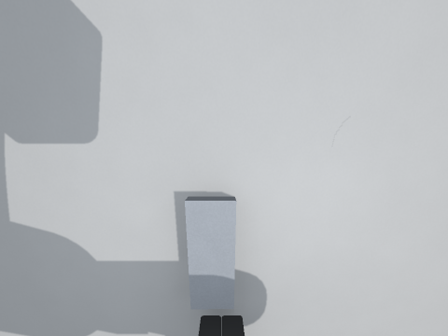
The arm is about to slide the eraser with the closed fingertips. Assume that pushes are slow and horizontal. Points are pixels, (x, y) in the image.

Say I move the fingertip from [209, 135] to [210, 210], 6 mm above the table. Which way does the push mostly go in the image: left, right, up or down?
down

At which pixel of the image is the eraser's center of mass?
[212, 254]

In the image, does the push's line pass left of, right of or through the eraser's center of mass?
Through it

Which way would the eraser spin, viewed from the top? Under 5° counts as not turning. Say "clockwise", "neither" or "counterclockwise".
neither
